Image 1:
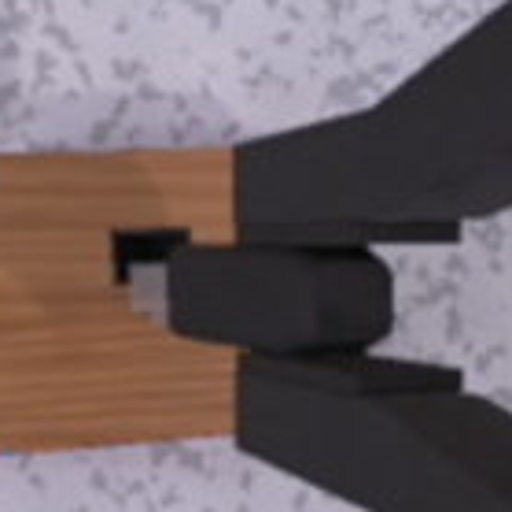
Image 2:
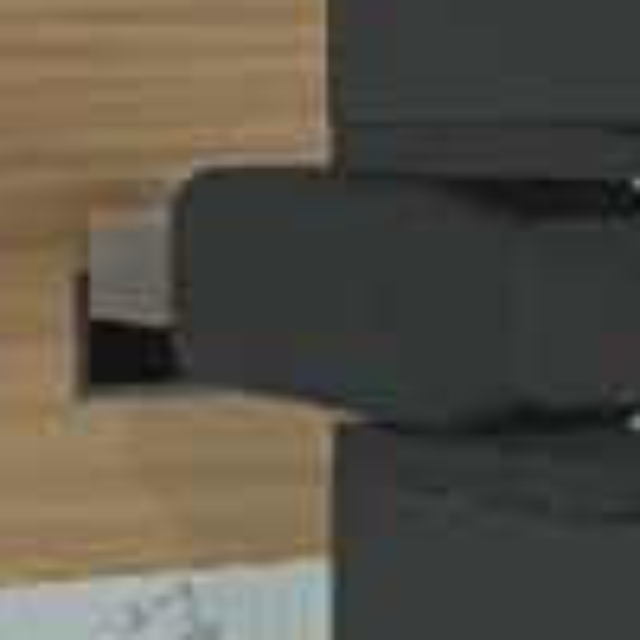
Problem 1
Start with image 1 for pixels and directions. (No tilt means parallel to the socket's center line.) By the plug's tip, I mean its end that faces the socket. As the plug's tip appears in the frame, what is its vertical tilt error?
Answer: Tip tilted up

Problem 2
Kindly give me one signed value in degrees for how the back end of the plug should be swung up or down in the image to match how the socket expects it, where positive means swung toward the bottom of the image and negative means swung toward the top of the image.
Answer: -5.2°

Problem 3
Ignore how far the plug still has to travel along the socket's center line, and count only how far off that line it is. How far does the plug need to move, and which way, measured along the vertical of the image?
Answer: 4.9 mm toward the top
